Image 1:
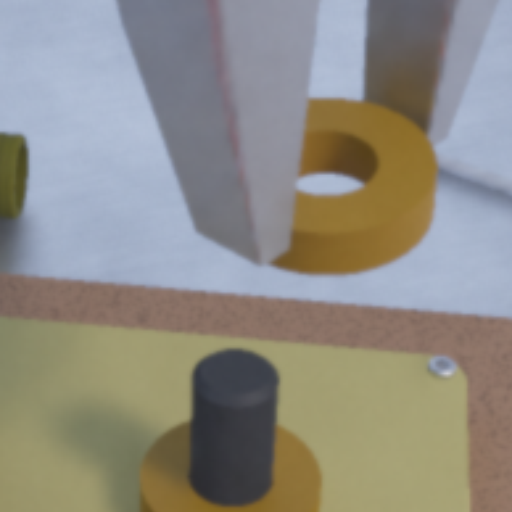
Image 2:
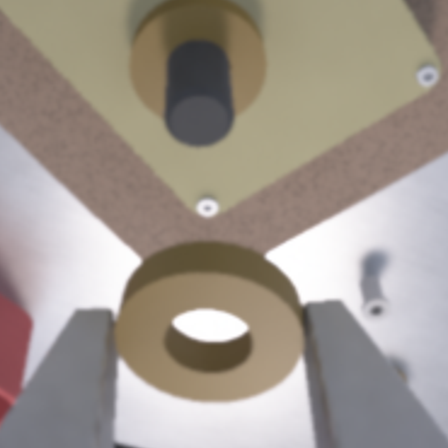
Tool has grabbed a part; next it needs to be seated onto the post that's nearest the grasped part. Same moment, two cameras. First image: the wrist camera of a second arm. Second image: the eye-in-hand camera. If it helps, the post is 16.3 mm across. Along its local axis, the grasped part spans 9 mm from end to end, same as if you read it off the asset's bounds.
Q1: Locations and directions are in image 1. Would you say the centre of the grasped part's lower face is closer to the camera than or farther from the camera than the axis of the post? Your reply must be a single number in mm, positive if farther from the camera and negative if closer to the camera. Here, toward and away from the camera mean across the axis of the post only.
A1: -8.8
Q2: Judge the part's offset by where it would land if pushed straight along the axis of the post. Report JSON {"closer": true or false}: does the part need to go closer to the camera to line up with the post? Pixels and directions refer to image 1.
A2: {"closer": false}
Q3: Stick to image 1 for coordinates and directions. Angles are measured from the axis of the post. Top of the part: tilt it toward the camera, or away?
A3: Away
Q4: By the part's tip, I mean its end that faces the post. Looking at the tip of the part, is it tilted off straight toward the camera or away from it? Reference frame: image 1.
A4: Away
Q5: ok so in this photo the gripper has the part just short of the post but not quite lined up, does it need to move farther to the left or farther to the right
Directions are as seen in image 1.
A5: farther to the left
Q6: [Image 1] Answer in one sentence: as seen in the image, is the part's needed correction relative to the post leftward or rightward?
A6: Its needed correction is leftward.
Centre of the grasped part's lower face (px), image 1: (325, 205)
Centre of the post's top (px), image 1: (235, 371)
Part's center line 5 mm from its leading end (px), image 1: (326, 181)
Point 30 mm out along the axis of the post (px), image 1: (242, 240)
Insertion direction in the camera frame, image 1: [-0.03, 0.79, 0.61]
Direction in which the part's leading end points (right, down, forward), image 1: [0.03, 0.75, 0.66]
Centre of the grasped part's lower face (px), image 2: (211, 310)
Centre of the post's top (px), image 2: (199, 121)
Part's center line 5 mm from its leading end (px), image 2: (209, 328)
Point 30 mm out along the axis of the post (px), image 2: (201, 198)
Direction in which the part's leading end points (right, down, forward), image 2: [0.04, -0.62, 0.78]
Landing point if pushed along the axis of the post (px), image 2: (206, 179)
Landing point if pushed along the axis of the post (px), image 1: (308, 408)
